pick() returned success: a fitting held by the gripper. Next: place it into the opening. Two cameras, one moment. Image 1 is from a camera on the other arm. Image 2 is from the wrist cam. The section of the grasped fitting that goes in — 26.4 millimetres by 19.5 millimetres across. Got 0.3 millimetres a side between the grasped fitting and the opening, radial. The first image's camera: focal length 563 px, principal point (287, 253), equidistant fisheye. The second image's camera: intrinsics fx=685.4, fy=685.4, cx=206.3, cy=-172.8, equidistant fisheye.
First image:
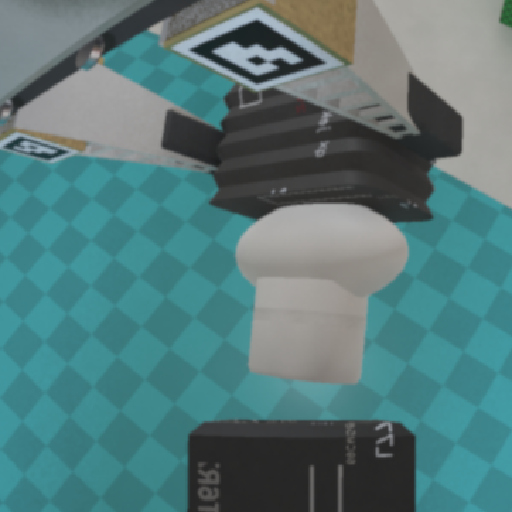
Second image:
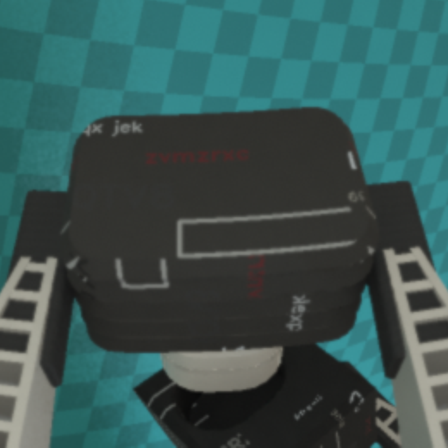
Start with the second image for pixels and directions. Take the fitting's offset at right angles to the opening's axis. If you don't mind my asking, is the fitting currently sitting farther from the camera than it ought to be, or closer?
farther
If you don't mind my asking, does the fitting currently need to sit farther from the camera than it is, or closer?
closer
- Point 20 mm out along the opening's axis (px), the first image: (294, 330)
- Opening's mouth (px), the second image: (228, 382)
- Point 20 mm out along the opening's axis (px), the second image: (212, 347)
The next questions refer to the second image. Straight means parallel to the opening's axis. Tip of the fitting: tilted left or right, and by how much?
Left by 8°
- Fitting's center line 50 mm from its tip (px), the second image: (218, 241)
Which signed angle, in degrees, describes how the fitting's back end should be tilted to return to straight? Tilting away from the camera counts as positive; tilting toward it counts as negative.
+5°
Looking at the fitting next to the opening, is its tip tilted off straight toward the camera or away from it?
Its tip is tilted off away from the camera.
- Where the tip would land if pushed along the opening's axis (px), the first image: (302, 421)
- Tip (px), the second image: (221, 355)
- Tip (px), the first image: (302, 377)
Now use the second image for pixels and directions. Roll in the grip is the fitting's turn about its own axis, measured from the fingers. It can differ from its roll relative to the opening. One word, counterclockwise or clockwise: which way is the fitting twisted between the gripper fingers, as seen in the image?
counterclockwise
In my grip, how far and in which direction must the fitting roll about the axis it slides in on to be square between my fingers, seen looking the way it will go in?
2° clockwise
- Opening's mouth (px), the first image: (294, 421)
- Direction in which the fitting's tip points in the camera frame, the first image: [-0.10, 0.98, -0.14]
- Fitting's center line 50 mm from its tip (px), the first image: (323, 159)
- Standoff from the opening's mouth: 9.8 mm
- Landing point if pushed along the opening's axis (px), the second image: (228, 372)
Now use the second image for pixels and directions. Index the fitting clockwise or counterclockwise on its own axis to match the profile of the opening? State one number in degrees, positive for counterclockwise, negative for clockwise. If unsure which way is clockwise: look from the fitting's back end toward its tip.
37
